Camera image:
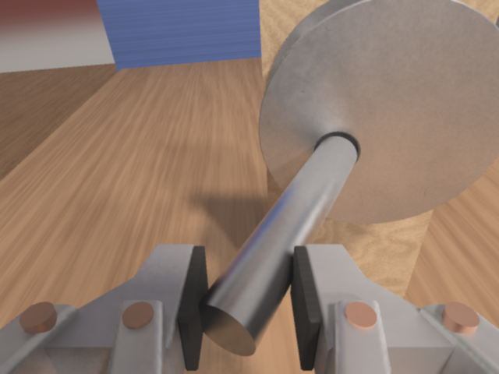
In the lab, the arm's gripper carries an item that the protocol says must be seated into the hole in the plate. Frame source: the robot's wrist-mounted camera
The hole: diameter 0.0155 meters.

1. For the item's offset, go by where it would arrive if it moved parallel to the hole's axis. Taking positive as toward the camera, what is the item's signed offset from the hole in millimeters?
+1 mm
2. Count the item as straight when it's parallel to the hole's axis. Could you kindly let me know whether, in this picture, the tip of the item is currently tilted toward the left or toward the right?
The tip is tilted toward the right.
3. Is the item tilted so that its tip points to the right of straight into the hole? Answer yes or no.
yes
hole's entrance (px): (335, 153)
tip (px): (336, 154)
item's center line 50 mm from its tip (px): (275, 249)
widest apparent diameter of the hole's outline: 46 px
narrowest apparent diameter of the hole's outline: 38 px
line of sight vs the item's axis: 31°
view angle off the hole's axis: 30°
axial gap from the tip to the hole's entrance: 3 mm
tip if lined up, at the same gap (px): (336, 156)
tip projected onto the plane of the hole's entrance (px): (336, 150)
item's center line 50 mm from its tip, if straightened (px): (357, 266)
